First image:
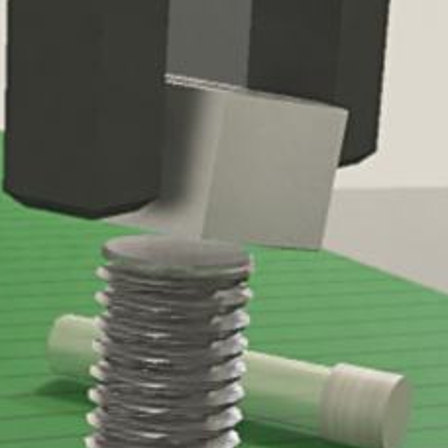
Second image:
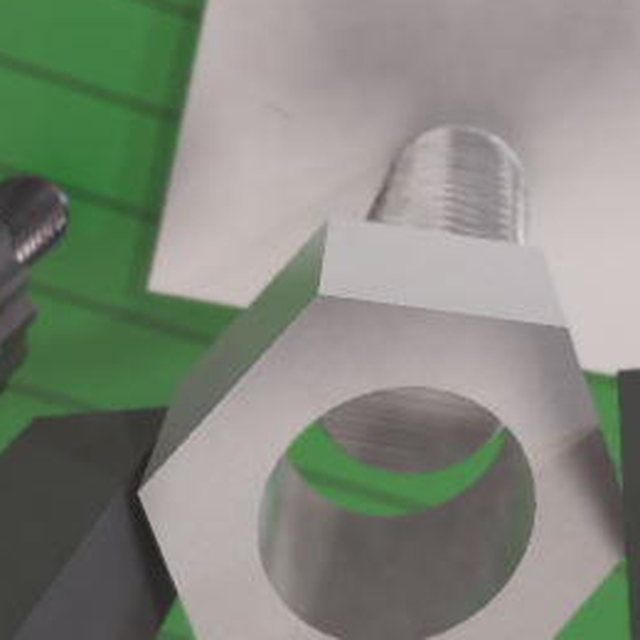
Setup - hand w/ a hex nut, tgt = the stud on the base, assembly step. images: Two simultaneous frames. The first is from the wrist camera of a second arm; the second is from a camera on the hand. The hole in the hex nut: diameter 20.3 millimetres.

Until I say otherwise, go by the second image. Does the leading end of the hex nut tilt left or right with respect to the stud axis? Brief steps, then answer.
Leading end at (398, 406)
10 mm back along its center line: (399, 466)
If it were straight, that would be at (383, 465)
The difference has a component of 15.5 px right
At about 12.65 px/mm, that's 15.5 / 12.65 = 1.2 mm
Its back end leans asin(1.2 / 10) = 7° that way, so its leading end points left
Final answer: Left
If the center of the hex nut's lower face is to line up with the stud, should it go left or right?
Right
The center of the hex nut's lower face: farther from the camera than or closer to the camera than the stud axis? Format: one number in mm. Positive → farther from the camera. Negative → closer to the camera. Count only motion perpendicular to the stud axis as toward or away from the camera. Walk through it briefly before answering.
The second image: leading end at (398, 406), stud at (413, 377)
The first image: leading end at (180, 222), stud at (177, 249)
Let g be the gap along the axis, d the offset away from the second image's camera, and s the offset to the right in the second image
s ≈ -0.7 mm
In the second image it looks 2.5 mm out along the axis: 0.43 g + 0.9 d + 0.01 s = 2.5
In the first image it looks 3.3 mm out along the axis: 0.98 g - 0.15 d + 0.11 s = 3.3
Solving: g = 3.6 mm, d = 1.1 mm
Final answer: 1.1
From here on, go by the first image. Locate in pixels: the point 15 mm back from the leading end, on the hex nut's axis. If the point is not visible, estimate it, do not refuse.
(201, 101)
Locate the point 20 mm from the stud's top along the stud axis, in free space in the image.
(190, 88)
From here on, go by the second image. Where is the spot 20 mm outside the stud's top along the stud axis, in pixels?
(385, 498)
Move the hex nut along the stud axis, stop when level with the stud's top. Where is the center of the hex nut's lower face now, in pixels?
(403, 387)
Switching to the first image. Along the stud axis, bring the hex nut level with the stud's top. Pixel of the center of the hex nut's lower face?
(177, 251)
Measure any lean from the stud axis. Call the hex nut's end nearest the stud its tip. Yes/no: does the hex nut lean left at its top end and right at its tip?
no
